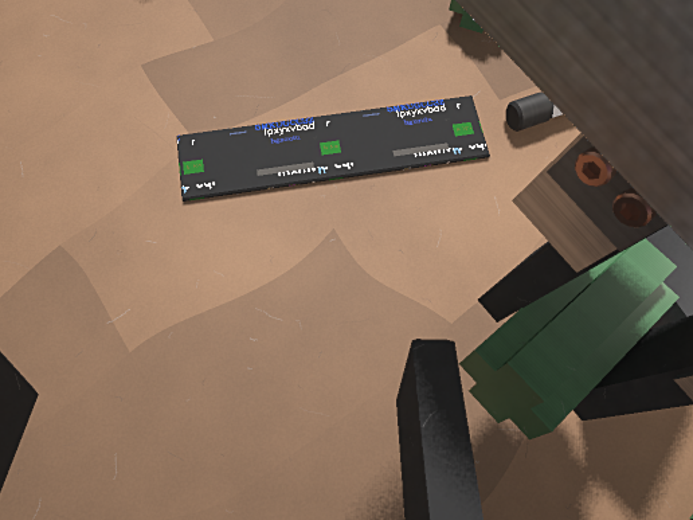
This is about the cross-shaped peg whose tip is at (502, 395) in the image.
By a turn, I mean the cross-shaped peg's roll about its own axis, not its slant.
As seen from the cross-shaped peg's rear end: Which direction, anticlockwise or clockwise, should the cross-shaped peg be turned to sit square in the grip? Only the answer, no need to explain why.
Anticlockwise
